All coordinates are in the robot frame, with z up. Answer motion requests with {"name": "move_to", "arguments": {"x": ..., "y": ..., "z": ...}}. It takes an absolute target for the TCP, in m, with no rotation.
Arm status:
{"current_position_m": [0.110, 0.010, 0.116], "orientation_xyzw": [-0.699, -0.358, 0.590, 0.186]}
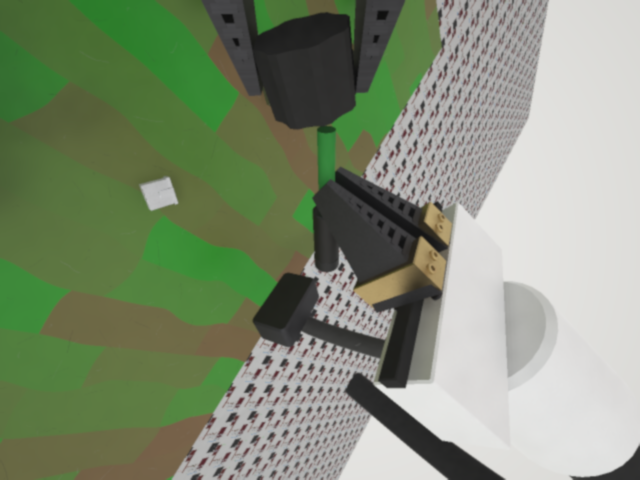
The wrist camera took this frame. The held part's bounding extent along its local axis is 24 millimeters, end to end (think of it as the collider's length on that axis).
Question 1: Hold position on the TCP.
{"name": "move_to", "arguments": {"x": 0.110, "y": 0.010, "z": 0.116}}
